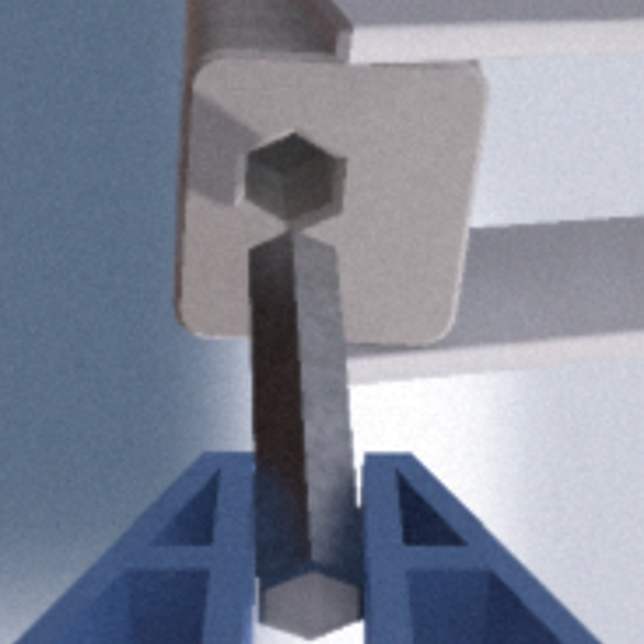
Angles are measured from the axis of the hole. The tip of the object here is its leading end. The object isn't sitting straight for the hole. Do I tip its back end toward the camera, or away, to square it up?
Toward
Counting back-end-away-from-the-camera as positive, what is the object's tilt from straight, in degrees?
7 degrees
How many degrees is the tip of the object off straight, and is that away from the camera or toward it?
7°, toward the camera
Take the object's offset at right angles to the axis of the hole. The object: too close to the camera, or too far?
Too far
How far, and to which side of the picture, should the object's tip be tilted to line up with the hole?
2° to the left
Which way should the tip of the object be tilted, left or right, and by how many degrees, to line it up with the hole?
Left, 2 degrees
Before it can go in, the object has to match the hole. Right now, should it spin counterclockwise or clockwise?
clockwise
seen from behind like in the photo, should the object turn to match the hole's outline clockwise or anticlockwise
clockwise
